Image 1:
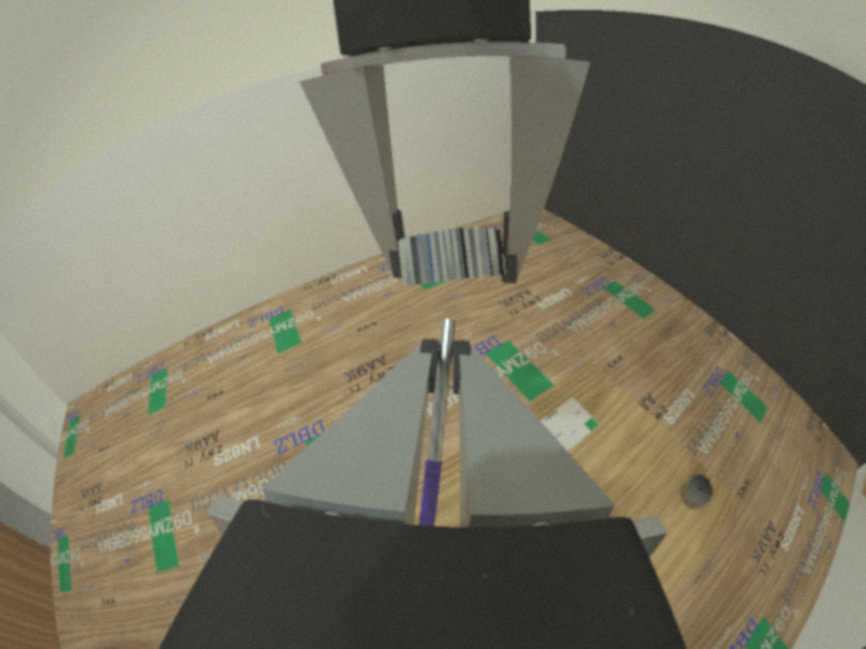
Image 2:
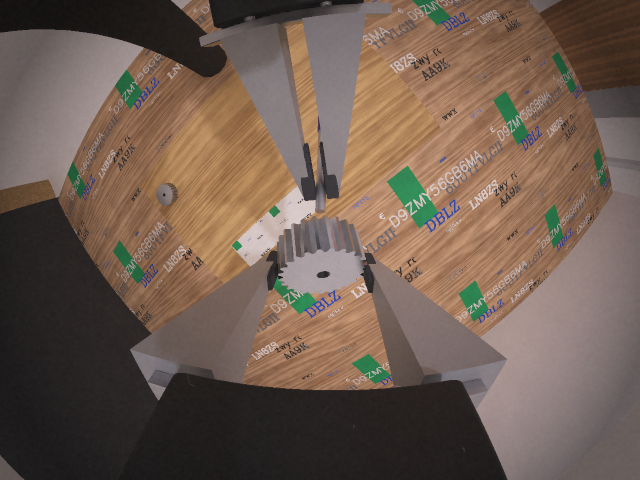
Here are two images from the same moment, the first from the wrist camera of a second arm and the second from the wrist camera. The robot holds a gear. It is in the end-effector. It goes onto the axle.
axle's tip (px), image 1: (448, 320)
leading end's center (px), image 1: (454, 280)
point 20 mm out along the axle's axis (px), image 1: (452, 279)
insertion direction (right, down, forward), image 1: [-0.11, 0.97, -0.20]
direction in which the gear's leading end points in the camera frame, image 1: [0.12, 0.99, 0.12]
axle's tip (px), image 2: (320, 211)
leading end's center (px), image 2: (318, 243)
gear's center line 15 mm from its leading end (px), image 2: (321, 265)
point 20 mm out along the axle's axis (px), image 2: (319, 243)
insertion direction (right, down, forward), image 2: [0.03, -0.96, 0.28]
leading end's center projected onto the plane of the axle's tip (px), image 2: (319, 212)
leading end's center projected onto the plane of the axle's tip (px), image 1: (450, 321)
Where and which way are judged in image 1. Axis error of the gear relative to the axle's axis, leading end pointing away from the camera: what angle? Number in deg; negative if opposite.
19
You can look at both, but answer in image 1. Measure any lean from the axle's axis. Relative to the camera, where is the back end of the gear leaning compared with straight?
Toward the camera
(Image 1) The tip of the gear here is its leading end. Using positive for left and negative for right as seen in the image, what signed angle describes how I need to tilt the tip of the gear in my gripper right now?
12°
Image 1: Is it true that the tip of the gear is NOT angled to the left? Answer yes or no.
yes
